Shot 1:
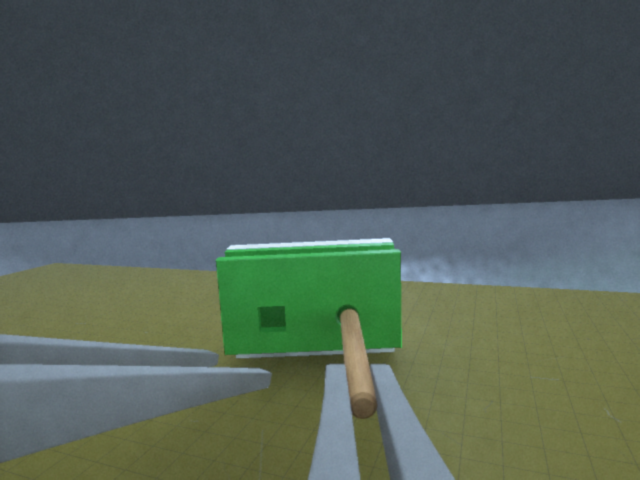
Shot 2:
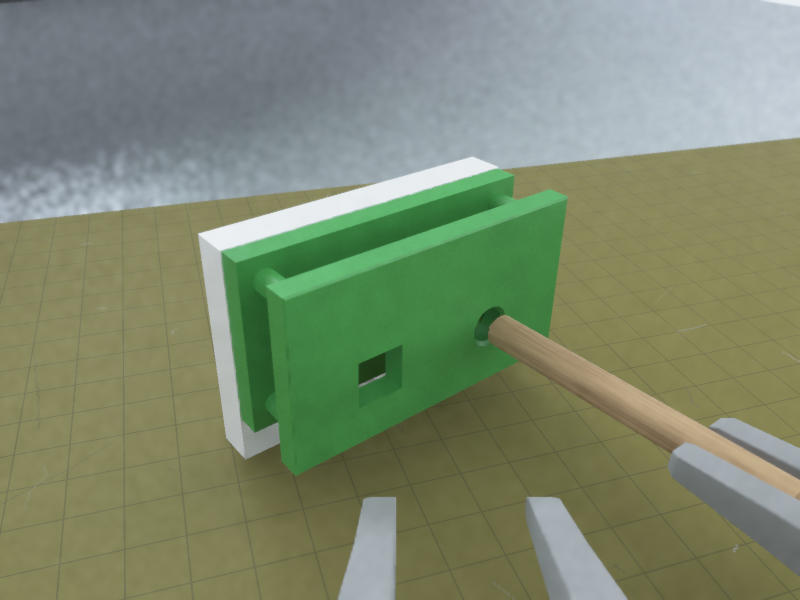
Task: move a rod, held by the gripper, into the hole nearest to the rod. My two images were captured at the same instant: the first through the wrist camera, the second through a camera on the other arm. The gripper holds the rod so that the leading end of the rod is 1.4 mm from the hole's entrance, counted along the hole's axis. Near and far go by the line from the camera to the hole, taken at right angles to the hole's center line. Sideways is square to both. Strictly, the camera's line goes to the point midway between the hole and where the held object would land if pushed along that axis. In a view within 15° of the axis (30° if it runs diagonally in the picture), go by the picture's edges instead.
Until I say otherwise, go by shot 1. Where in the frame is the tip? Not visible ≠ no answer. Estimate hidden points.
(349,317)

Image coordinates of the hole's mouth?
(347,316)

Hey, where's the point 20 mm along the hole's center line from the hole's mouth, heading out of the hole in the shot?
(350,335)

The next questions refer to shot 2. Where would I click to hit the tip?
(496,328)

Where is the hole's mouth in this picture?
(489,326)

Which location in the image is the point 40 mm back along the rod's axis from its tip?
(653,420)

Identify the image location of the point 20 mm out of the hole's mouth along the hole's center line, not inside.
(560,369)

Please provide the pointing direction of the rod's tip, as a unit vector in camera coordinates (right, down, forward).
[-0.62, -0.39, 0.68]

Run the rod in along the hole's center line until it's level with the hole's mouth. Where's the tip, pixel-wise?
(491,325)

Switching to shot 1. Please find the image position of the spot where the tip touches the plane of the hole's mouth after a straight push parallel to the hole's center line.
(349,315)

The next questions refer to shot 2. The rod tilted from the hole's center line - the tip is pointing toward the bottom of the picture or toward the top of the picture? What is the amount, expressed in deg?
down, 0.5°

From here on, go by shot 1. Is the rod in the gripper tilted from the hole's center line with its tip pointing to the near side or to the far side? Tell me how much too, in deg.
far side, 1.2°

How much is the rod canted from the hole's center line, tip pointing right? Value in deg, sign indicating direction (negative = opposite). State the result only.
+0.5
